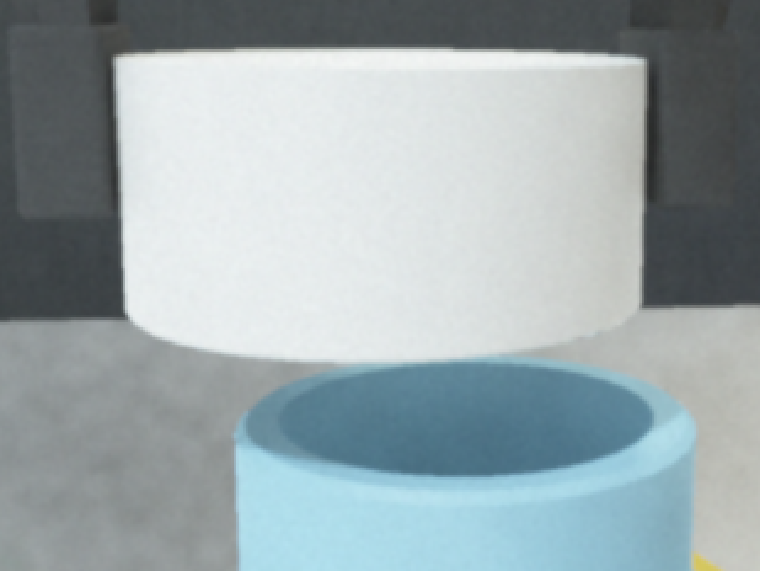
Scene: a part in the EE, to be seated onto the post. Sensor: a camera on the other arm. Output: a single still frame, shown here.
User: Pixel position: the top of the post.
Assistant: (468, 411)
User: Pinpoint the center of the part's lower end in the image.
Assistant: (389, 296)
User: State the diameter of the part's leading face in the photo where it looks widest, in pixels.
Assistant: 512 px
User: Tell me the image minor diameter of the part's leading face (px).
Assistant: 111 px
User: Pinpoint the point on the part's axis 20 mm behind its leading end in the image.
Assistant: (387, 98)
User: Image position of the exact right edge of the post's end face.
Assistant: (682, 407)
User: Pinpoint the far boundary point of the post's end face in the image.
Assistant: (462, 354)
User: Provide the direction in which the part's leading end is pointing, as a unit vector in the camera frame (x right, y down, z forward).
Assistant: [-0.01, 0.98, 0.18]
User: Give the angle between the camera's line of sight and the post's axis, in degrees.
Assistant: 72.5°
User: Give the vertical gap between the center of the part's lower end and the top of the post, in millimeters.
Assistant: 12.3 mm
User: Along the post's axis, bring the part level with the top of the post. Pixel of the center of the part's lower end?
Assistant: (391, 413)
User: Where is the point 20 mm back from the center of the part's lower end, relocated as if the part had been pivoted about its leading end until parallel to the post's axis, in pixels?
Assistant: (387, 98)
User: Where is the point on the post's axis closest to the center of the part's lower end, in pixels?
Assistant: (467, 295)
